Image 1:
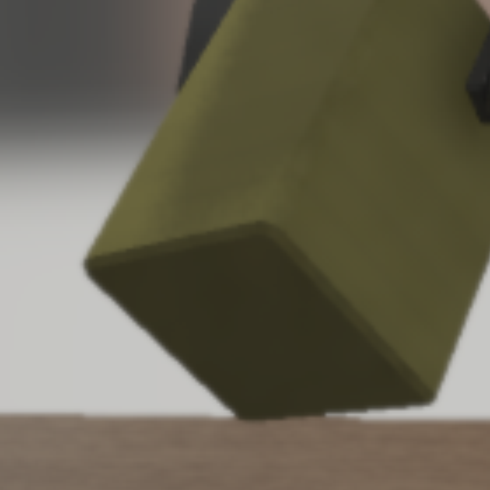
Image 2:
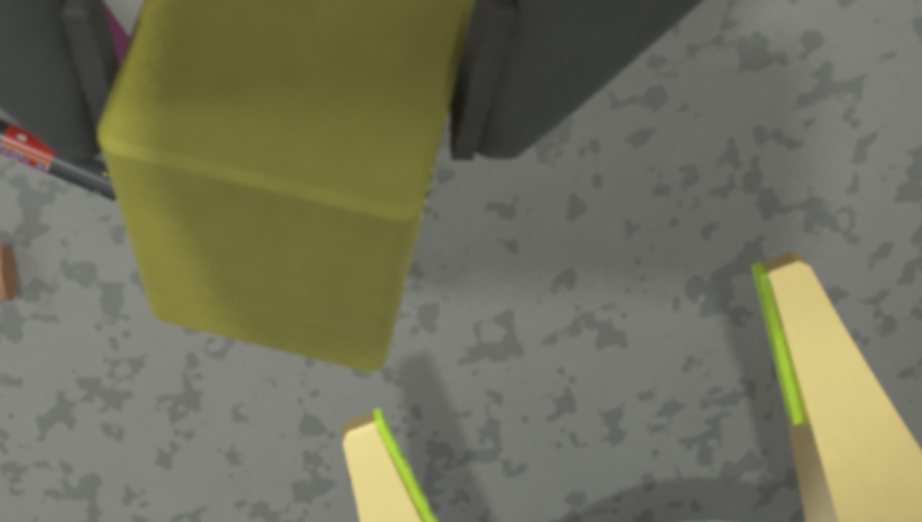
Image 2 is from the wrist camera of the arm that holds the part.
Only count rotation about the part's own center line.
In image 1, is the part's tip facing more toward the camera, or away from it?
Toward
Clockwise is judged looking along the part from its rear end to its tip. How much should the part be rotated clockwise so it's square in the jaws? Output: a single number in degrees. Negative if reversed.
-15
